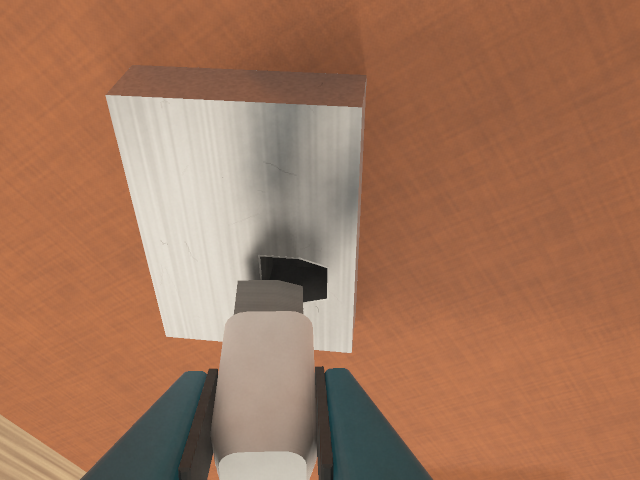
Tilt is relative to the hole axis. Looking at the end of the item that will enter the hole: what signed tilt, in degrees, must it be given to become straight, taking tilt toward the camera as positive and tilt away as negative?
6°

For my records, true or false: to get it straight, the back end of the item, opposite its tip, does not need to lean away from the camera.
False

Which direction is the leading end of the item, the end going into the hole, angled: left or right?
left

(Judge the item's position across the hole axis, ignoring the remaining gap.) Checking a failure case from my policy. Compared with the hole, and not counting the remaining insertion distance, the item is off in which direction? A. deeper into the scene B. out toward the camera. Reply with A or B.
A

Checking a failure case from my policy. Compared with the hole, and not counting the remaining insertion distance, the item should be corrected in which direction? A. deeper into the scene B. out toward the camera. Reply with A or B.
B

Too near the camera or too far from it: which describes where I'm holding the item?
Too far from it.

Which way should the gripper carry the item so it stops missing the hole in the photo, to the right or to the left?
It should carry it to the right.

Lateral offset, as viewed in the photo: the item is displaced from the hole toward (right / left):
Left

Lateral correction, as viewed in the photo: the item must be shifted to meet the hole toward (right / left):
Right
